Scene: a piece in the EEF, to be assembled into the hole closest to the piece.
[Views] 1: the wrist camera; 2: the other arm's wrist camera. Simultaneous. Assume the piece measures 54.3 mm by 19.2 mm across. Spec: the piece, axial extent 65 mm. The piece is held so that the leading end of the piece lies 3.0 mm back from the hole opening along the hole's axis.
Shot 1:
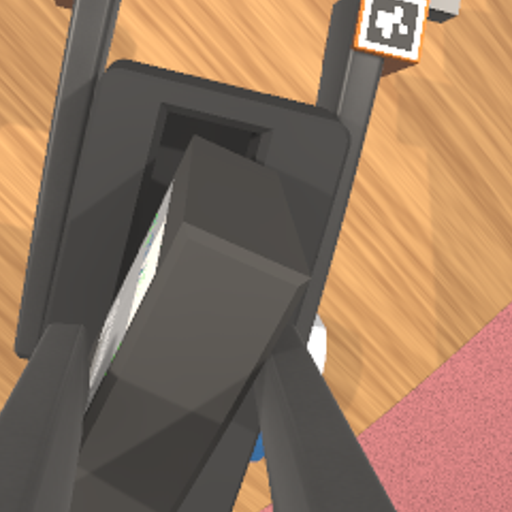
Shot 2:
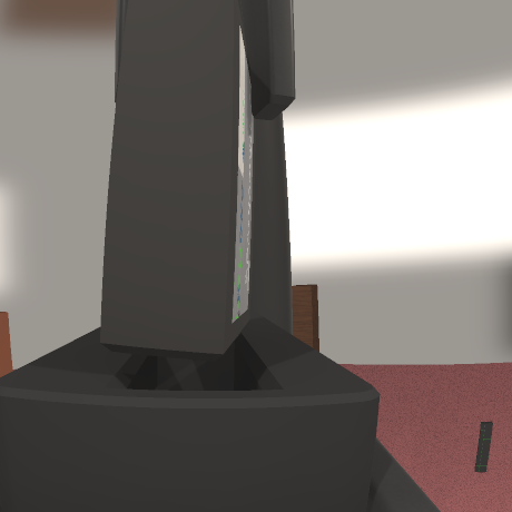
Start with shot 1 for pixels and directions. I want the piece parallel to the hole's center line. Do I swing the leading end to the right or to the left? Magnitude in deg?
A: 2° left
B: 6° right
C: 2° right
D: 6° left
A
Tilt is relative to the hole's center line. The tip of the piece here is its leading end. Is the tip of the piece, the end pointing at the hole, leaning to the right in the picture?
Yes
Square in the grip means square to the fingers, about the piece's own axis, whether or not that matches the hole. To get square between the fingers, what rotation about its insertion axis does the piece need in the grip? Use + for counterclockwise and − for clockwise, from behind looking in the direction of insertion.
25°
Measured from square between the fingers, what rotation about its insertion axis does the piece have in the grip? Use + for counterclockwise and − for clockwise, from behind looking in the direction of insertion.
-25°
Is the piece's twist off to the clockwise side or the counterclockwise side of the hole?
clockwise
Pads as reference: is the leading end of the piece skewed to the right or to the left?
Right
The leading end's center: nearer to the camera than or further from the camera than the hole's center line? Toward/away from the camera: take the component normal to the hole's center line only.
Further
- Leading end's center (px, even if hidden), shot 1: (181, 262)
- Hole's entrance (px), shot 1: (183, 246)
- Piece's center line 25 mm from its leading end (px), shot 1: (176, 307)
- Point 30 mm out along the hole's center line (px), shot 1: (184, 298)
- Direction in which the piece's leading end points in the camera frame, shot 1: [0.05, -0.13, 0.99]
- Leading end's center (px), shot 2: (194, 335)
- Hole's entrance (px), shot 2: (195, 352)
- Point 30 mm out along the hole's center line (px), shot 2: (196, 205)
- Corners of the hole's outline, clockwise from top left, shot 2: (157, 333), (234, 333), (267, 386), (120, 385)
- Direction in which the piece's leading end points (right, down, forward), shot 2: [-0.05, 1.00, -0.07]
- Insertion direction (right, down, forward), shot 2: [-0.01, 1.00, -0.07]
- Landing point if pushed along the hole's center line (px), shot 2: (194, 349)
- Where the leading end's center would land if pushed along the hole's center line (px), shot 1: (181, 257)
